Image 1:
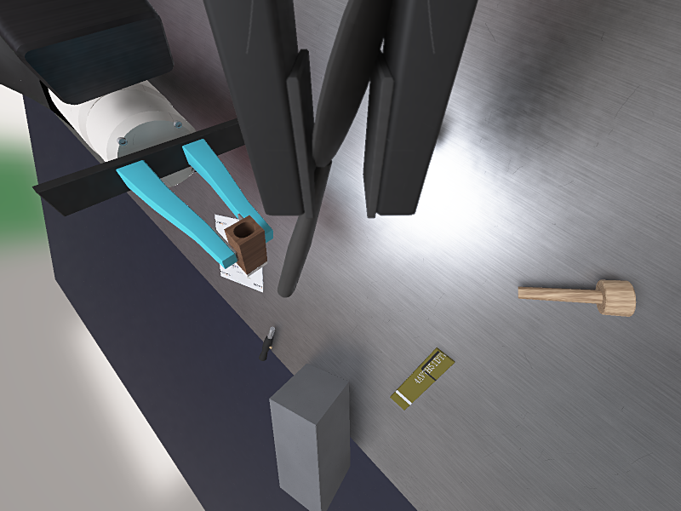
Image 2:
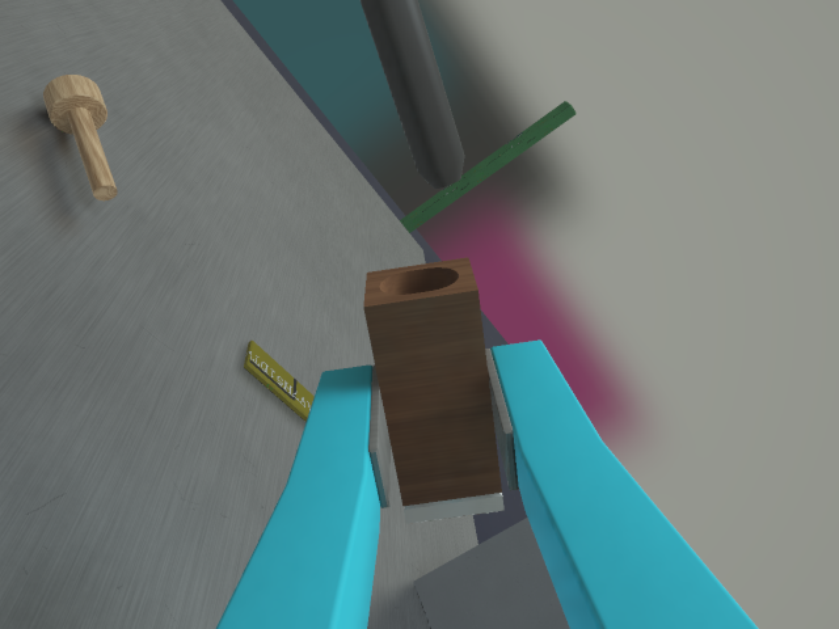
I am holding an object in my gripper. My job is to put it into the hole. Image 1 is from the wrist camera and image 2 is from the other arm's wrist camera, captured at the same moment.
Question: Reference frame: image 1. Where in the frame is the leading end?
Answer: (285,292)
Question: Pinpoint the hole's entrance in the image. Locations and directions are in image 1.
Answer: (244,229)
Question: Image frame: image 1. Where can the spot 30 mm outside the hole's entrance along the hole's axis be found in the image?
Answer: (236,191)
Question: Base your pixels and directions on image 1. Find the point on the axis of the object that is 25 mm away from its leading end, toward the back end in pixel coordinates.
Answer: (294,263)
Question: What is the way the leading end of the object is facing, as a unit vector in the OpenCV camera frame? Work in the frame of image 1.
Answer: [-0.31, 0.59, 0.75]
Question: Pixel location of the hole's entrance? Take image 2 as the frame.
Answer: (419,280)
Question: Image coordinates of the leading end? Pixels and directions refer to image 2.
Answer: (447,182)
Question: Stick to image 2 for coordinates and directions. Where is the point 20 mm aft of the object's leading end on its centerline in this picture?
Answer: (416,86)
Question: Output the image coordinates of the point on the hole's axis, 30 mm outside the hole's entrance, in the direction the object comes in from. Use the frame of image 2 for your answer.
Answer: (386,69)
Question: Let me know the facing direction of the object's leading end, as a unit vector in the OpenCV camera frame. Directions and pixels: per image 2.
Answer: [0.31, 0.85, 0.41]
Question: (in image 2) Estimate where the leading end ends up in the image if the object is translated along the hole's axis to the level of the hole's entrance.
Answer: (448,196)
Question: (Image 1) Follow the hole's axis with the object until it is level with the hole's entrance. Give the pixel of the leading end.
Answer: (285,294)
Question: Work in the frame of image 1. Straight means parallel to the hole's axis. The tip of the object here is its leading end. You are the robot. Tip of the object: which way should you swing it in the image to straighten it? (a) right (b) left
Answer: a
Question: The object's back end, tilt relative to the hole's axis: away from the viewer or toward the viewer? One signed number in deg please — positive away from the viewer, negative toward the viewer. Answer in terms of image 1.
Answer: 6
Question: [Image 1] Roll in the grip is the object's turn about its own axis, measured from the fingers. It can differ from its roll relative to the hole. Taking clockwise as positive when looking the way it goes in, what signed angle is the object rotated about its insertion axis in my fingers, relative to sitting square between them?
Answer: 22°
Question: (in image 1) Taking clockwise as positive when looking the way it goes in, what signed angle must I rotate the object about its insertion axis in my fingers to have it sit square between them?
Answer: -22°
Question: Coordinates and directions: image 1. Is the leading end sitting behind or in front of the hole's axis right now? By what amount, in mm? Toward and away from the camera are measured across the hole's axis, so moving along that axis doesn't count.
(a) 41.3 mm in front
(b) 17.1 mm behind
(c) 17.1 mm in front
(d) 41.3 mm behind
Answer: a
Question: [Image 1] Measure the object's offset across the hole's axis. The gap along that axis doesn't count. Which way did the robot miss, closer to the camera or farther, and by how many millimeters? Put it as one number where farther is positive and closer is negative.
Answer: -41.3 mm
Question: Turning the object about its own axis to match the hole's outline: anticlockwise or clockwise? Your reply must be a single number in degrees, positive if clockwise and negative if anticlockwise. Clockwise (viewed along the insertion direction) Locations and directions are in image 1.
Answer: 20
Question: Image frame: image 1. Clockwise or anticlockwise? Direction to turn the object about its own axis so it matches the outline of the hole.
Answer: clockwise
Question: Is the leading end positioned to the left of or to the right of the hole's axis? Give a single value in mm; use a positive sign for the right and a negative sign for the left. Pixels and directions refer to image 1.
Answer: 16.4
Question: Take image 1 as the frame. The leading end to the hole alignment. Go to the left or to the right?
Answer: left
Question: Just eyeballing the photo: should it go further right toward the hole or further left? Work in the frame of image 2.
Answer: It should go further left.
